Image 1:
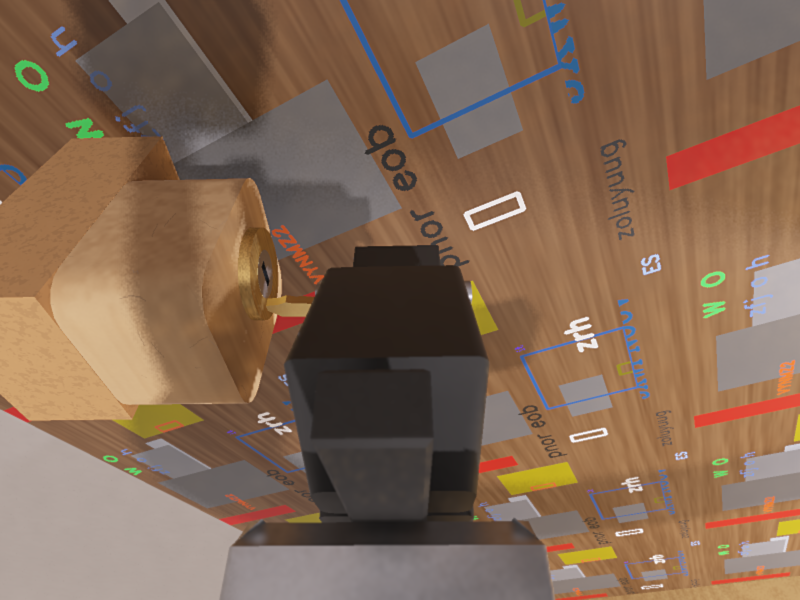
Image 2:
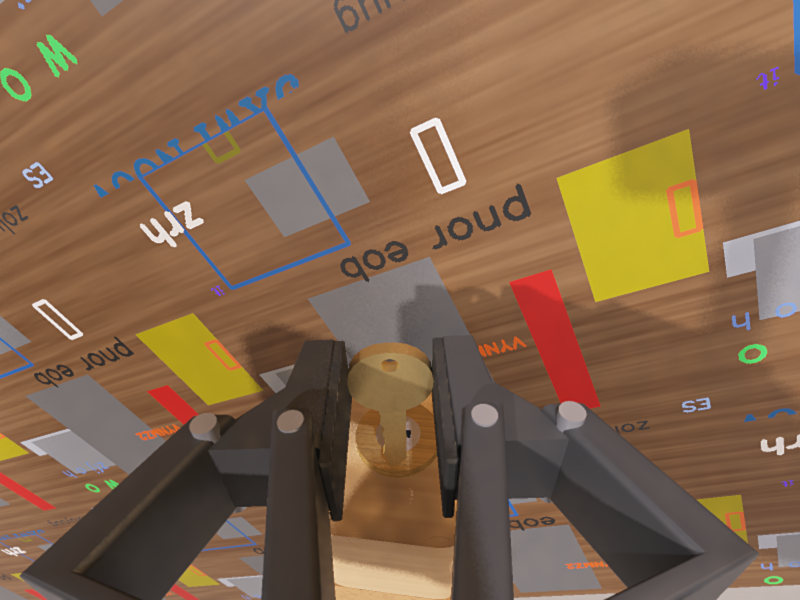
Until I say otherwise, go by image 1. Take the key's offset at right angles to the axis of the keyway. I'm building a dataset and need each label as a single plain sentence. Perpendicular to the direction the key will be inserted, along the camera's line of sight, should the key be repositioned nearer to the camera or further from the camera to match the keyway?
It should be repositioned further from the camera.
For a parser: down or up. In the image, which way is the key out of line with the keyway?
down
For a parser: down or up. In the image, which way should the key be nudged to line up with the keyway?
up
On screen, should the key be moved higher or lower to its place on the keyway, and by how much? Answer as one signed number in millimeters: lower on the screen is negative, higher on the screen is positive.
+8.0 mm
